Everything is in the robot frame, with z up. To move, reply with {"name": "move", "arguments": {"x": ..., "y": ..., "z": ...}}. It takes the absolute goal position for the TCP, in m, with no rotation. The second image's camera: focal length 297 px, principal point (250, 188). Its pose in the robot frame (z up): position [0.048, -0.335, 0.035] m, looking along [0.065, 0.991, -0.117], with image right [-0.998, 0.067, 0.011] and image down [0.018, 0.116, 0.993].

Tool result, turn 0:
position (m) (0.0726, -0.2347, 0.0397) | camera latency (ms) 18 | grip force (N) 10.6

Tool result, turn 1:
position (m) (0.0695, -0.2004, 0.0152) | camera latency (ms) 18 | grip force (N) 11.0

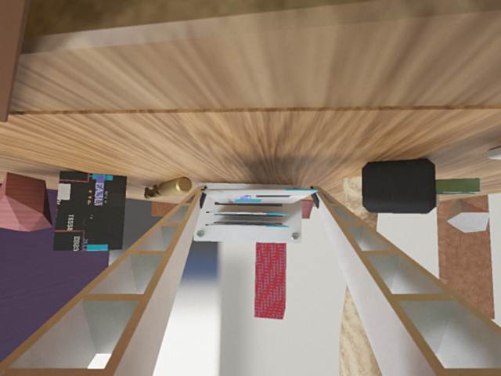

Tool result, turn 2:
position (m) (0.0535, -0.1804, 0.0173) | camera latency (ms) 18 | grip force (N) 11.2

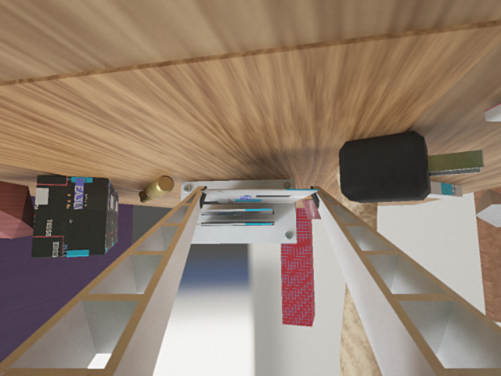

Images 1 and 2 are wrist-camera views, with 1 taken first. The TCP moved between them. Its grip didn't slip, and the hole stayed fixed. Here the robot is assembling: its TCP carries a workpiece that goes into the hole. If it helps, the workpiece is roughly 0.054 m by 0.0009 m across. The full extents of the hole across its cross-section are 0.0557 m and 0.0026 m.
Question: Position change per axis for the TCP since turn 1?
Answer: (-0.0160, 0.0200, 0.0021)

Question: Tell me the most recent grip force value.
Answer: 11.2 N
